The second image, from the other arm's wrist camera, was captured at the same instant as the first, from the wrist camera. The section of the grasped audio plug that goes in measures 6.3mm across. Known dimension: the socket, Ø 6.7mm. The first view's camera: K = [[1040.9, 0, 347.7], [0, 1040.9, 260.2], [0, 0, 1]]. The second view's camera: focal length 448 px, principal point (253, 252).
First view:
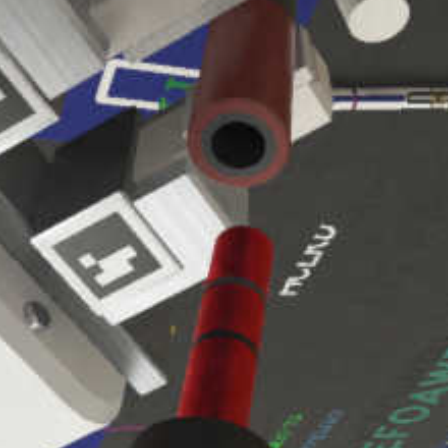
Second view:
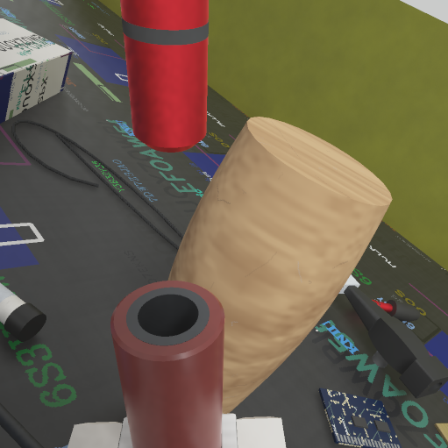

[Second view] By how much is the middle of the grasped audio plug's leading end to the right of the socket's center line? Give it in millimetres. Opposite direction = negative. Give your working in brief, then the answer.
Tip at (170, 140), socket at (168, 314)
Gap along the axis ≈ 20.0 mm
Pushed straight in, it lands at (179, 304)
Its miss has a component of 11.8 px right
Scale that way ≈ 8.91 px/mm
Offset = 11.8 / 8.91 = 1.3 mm
Final answer: 1.3
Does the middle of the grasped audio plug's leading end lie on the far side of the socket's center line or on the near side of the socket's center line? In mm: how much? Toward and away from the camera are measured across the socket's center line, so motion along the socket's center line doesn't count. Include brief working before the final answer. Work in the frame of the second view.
The second view: tip at (170, 140), socket at (168, 314)
The first view: tip at (245, 243), socket at (238, 145)
Let g be the gap along the axis, d the offset away from the second view's camera, and s the offset to the right in the second view
s ≈ 1.3 mm
In the second view it looks 15.4 mm out along the axis: 0.72 g + 0.7 d - 0.01 s = 15.4
In the first view it looks 10.2 mm out along the axis: 0.52 g - 0.6 d + 0.61 s = 10.2
Solving: g = 19.9 mm, d = 1.6 mm
Final answer: 1.6 mm to the far side
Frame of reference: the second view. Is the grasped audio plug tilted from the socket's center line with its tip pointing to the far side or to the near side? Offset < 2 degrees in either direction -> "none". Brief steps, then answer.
Tip at (170, 140)
10 mm back along its center line: (165, 17)
If it were straight, that would be at (163, 15)
The difference has a component of 1.9 px to the near side
At about 2.43 px/mm, that's 1.9 / 2.43 = 0.8 mm
Its tail end leans asin(0.8 / 10) = 5° that way, so its tip points to the far side
Final answer: Far side
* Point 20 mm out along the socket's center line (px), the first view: (226, 242)
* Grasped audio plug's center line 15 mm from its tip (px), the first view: (227, 342)
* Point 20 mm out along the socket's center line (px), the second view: (155, 147)
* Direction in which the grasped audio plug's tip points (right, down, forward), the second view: [-0.08, 0.75, 0.65]
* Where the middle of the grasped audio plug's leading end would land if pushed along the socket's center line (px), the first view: (255, 146)
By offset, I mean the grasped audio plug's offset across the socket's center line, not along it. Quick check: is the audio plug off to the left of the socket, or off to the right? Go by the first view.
It's off to the right.
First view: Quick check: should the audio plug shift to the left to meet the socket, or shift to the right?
It should shift to the left.
